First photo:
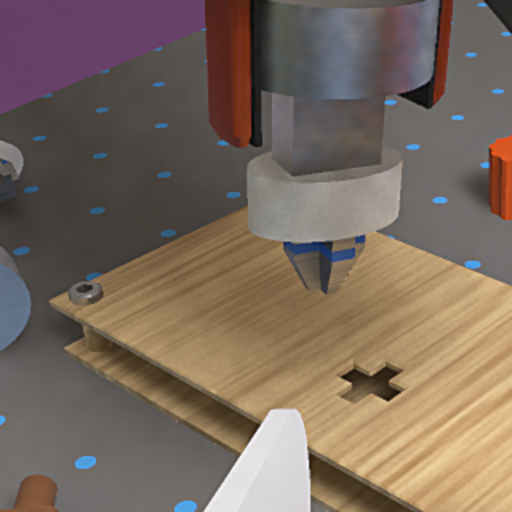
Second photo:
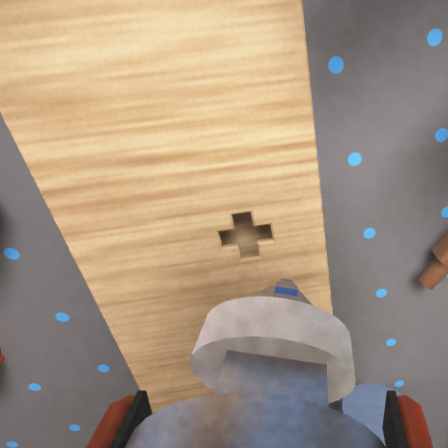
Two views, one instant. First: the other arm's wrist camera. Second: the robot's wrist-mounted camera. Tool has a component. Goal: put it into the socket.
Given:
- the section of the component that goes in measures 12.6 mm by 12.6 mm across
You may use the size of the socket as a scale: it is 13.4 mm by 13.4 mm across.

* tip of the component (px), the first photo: [323, 286]
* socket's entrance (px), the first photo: [370, 379]
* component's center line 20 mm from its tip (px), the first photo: [326, 172]
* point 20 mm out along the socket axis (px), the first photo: [361, 285]
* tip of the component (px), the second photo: [284, 290]
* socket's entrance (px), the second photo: [245, 237]
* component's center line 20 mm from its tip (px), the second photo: [274, 365]
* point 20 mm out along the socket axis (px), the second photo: [242, 284]
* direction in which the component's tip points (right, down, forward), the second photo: [-0.01, -0.44, 0.90]
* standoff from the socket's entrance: 24.0 mm
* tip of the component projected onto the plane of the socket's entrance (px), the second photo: [279, 232]
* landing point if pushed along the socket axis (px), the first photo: [336, 401]
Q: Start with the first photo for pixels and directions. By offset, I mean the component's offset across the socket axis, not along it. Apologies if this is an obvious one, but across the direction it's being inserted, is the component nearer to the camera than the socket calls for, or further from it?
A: nearer
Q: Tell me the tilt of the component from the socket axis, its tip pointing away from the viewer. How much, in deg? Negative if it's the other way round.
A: -1
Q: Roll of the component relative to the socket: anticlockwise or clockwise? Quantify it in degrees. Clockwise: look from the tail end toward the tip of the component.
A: 17 degrees clockwise
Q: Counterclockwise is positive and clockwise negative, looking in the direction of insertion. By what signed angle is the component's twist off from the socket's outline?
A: -17°
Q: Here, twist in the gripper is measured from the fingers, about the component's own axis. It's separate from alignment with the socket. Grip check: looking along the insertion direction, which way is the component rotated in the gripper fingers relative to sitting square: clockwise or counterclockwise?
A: Clockwise
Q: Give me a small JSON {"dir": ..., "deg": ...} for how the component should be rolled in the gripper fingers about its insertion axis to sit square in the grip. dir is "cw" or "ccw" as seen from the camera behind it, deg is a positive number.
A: {"dir": "ccw", "deg": 11}
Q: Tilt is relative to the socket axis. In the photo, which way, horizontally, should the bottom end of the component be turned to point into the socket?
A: Right
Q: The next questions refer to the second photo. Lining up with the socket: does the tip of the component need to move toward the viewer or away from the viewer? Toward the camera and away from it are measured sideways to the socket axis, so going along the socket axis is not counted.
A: away
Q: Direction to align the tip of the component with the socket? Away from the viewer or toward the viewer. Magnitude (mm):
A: 1.4 mm away
